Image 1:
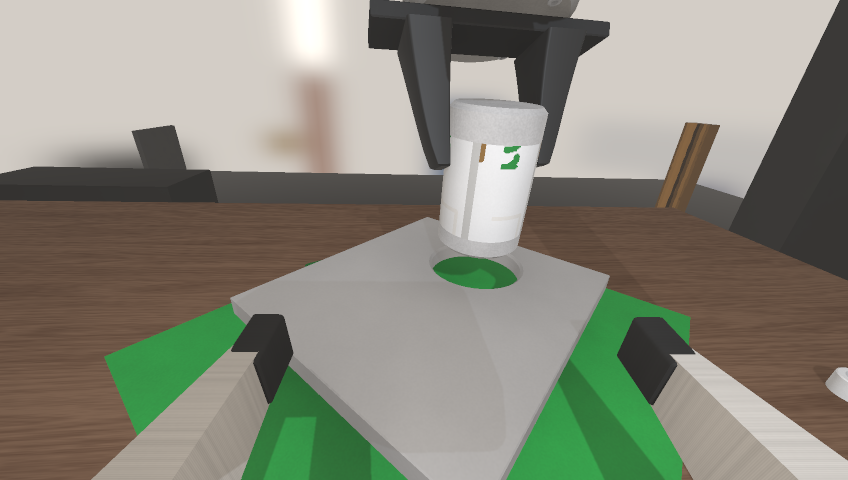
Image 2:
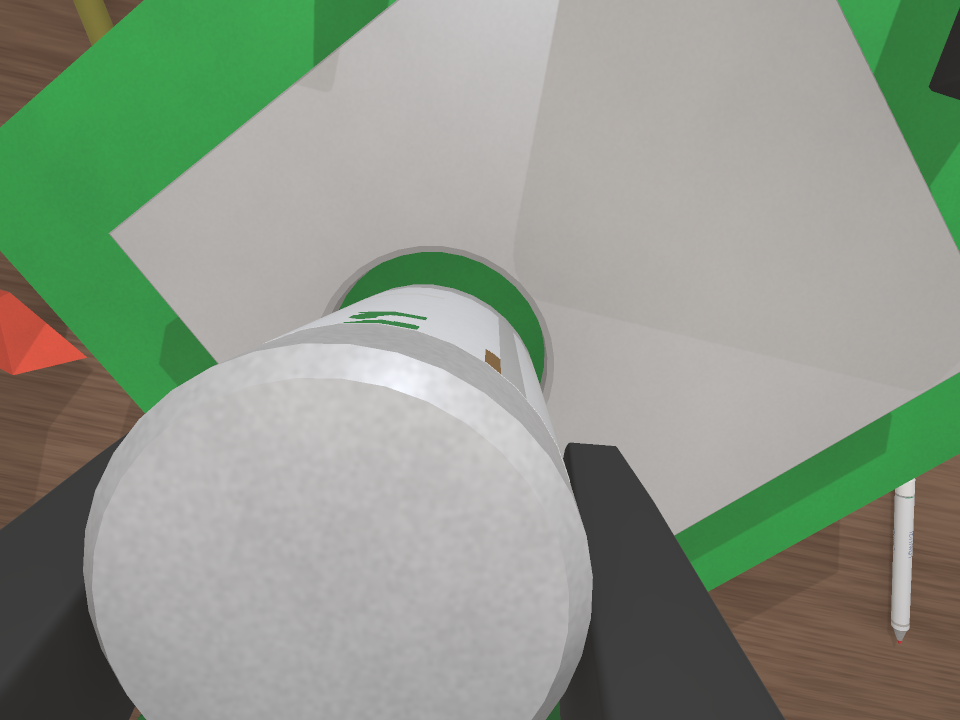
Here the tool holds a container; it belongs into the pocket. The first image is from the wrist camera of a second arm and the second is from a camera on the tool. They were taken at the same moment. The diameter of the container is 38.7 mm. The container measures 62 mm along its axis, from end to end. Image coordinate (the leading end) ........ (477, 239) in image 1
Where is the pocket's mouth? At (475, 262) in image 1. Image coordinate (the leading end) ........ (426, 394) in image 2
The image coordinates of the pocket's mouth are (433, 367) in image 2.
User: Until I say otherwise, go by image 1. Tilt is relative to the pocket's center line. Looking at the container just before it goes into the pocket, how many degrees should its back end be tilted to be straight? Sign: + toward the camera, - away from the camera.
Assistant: -4°
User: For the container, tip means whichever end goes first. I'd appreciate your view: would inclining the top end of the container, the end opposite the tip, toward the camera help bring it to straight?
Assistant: No
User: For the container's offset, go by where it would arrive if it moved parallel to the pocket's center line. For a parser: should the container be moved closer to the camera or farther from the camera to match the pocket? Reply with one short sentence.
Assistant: It should be moved closer to the camera.
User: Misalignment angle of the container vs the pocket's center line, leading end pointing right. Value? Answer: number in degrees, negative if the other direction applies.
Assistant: -2
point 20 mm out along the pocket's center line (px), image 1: (479, 226)
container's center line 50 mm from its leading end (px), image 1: (493, 134)
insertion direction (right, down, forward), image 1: [-0.04, 0.91, 0.42]
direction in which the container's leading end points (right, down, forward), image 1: [-0.06, 0.87, 0.48]
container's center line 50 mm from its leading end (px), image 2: (365, 530)
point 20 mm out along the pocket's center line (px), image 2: (421, 402)
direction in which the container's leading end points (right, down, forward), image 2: [0.01, -0.19, 0.98]
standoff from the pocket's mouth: 12.3 mm
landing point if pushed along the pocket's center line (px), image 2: (433, 374)
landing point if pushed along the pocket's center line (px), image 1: (474, 261)
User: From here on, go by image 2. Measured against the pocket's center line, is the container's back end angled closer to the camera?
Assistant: yes
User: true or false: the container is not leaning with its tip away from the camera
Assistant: false
